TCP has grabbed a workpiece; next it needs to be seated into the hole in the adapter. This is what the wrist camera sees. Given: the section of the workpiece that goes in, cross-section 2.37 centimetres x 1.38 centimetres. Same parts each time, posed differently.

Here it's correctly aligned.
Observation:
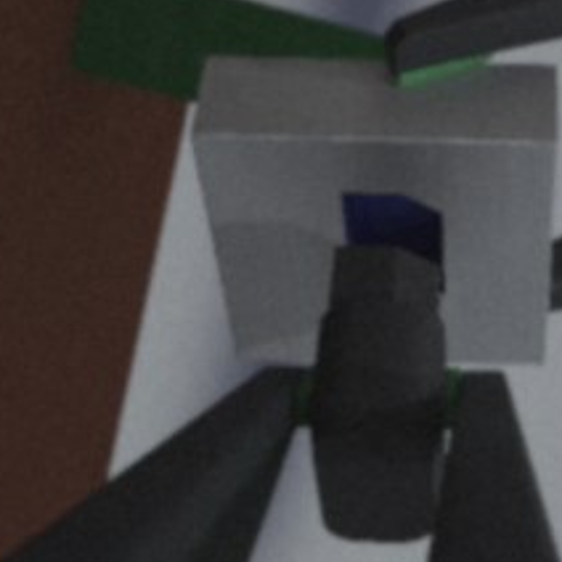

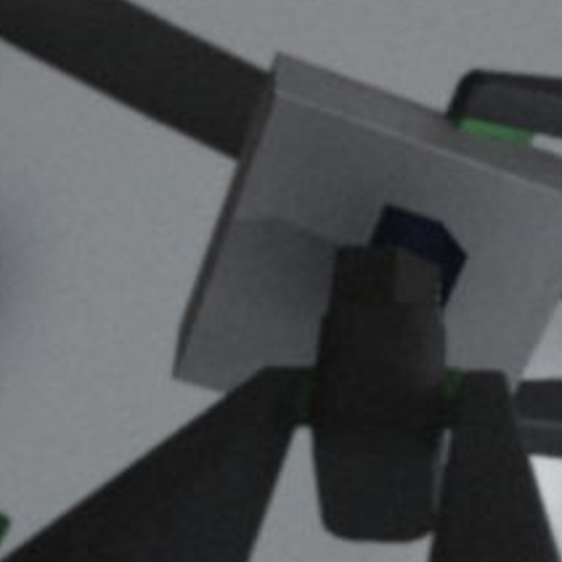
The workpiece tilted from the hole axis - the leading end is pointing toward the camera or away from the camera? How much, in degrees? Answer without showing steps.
Toward, 20°

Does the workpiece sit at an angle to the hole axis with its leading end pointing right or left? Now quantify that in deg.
Right, 9°

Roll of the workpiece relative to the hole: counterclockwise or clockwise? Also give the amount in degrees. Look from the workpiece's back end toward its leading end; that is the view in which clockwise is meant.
Counterclockwise, 23°

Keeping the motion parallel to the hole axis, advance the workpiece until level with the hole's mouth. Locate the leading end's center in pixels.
(389, 287)

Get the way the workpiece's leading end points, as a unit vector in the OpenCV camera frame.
[0.01, -0.79, 0.61]

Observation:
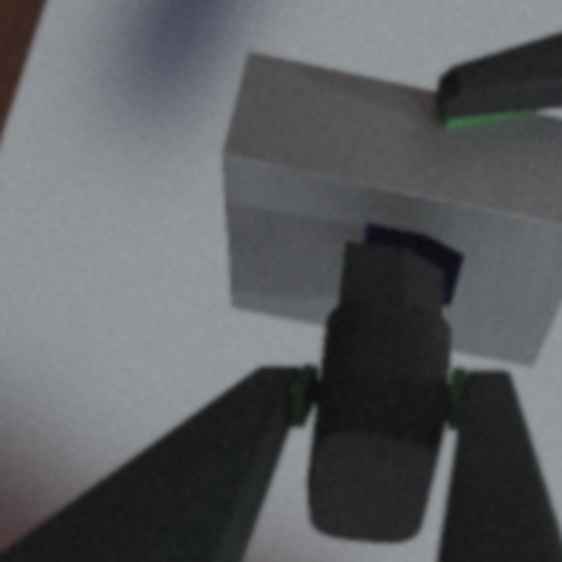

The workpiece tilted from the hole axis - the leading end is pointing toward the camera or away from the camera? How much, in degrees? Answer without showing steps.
Away, 16°

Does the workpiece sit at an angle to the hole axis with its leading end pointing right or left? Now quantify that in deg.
Left, 5°

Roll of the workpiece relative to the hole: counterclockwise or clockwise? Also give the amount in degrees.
0°

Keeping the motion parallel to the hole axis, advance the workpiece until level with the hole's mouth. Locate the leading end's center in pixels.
(395, 265)

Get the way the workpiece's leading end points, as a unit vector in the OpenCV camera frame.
[0.01, -0.79, 0.61]

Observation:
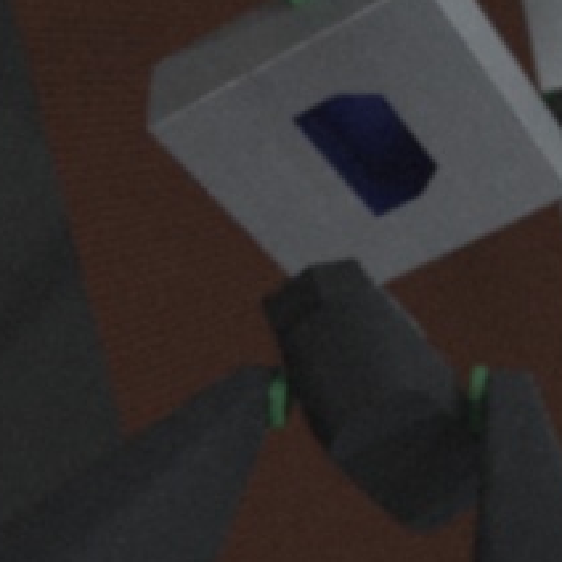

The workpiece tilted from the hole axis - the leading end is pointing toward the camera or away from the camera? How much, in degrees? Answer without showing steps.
Away, 9°

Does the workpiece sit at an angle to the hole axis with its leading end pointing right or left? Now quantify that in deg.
Left, 15°

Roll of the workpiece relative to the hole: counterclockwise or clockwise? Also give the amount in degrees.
0°

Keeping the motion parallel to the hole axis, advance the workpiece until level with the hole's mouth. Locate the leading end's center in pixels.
(344, 167)

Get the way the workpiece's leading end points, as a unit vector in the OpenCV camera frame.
[-0.36, -0.61, 0.70]

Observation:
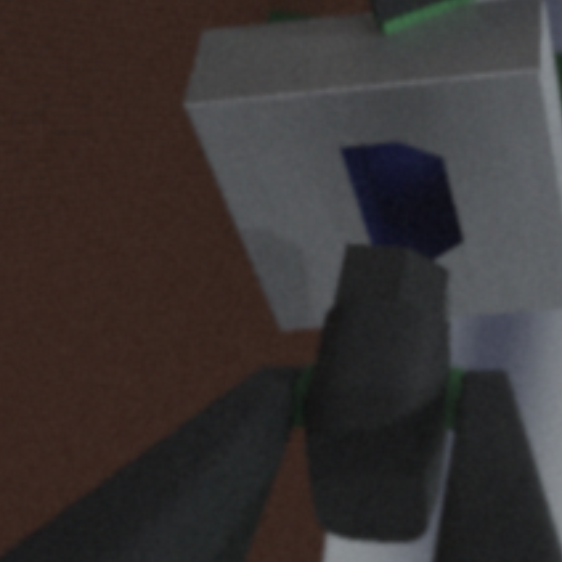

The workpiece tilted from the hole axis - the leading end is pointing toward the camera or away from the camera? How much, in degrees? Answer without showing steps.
0°

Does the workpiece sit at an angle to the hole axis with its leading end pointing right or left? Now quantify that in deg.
Right, 3°

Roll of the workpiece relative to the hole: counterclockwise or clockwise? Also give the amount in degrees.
Clockwise, 10°

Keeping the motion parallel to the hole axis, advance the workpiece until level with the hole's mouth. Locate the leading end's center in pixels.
(410, 227)

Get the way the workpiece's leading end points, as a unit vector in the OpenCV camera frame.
[0.09, -0.78, 0.62]

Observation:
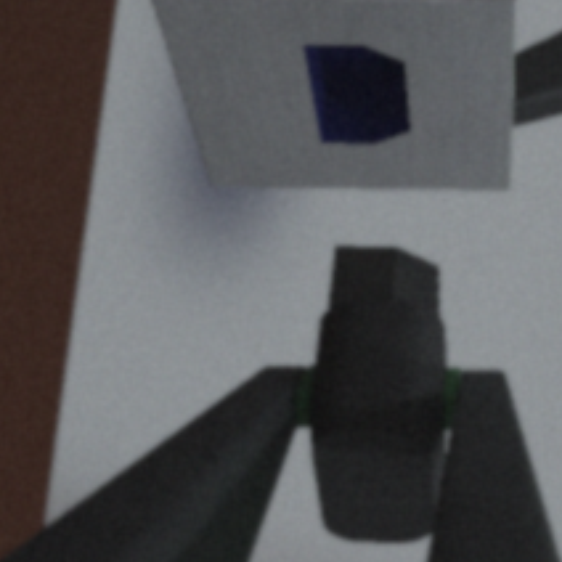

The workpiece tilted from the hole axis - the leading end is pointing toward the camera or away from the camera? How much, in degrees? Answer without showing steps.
Away, 13°

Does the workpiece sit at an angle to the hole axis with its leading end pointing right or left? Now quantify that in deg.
Right, 2°

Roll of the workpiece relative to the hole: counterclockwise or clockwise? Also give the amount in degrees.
0°

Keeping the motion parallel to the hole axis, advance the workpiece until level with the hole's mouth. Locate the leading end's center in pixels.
(399, 114)

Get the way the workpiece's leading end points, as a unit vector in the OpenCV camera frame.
[0.01, -0.79, 0.61]

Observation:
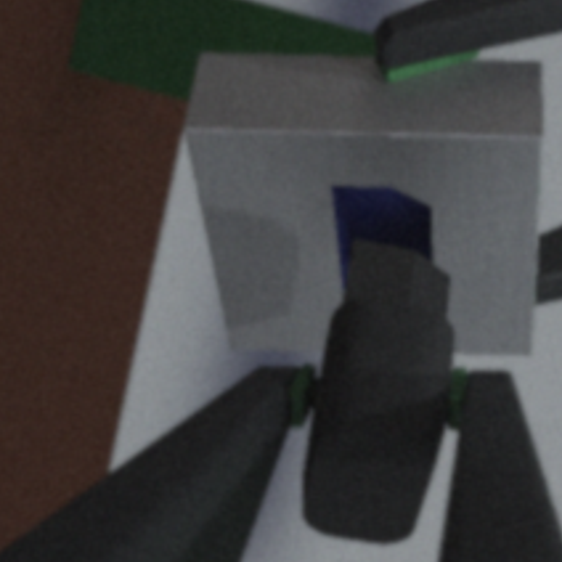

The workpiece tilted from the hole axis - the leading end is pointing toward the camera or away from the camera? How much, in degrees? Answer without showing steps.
0°

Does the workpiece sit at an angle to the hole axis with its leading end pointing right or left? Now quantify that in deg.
Right, 2°

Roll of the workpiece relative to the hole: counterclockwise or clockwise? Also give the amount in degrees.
Clockwise, 12°

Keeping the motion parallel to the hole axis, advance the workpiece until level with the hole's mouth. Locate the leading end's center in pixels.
(397, 233)

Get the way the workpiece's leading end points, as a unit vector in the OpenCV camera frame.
[0.04, -0.79, 0.61]
